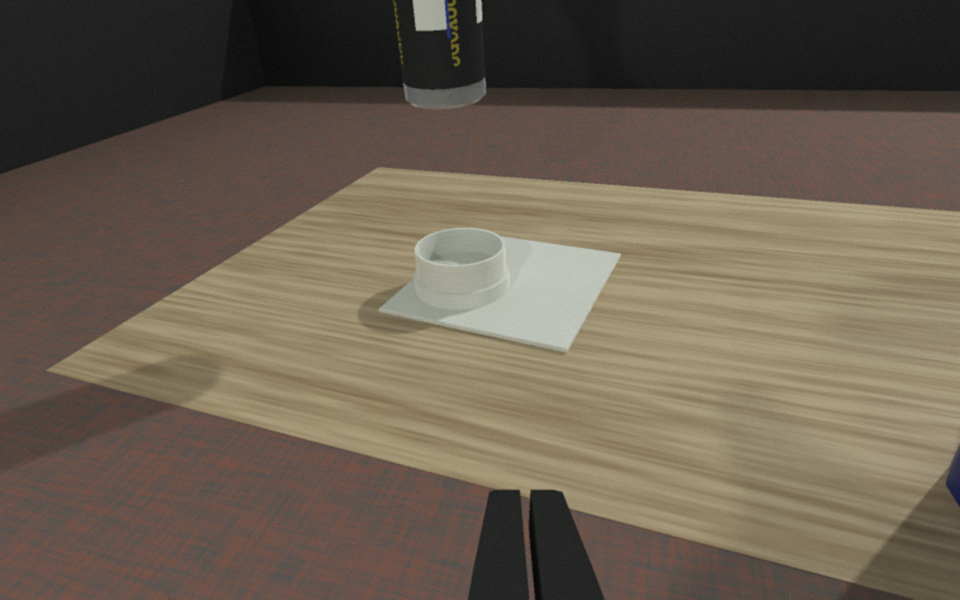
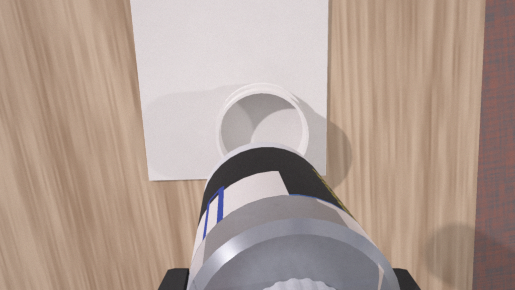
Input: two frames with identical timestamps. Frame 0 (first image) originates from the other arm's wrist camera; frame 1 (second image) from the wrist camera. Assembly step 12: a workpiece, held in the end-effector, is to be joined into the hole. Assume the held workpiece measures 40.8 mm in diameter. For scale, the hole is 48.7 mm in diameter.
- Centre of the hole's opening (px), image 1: (459, 245)
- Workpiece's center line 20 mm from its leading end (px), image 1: (442, 57)
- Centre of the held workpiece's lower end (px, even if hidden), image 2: (262, 197)
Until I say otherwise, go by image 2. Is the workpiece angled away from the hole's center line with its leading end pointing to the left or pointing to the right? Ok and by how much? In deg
4.1° left
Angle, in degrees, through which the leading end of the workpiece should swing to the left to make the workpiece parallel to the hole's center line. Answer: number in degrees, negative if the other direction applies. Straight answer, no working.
-4.1
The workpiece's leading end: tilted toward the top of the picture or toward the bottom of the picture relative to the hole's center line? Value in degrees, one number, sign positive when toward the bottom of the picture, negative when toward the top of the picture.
1.2
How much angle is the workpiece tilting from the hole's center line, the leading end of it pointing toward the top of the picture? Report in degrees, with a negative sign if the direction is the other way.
-1.2
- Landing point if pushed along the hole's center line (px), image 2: (259, 142)
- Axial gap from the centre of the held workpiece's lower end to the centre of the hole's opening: 81 mm
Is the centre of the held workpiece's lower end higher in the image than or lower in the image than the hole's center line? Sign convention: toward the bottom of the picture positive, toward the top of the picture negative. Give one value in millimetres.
3
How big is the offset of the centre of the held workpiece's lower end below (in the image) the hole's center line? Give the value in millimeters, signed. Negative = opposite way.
3
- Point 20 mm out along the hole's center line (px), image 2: (263, 145)
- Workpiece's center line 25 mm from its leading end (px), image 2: (270, 229)
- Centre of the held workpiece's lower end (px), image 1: (446, 98)
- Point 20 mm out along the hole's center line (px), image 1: (457, 213)
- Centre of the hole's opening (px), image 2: (262, 137)
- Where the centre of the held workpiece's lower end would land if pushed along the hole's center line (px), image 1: (456, 244)
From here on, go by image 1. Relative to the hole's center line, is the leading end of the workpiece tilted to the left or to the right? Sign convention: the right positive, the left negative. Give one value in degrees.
1.1
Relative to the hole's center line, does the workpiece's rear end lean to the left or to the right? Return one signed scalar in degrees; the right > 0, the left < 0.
-1.1
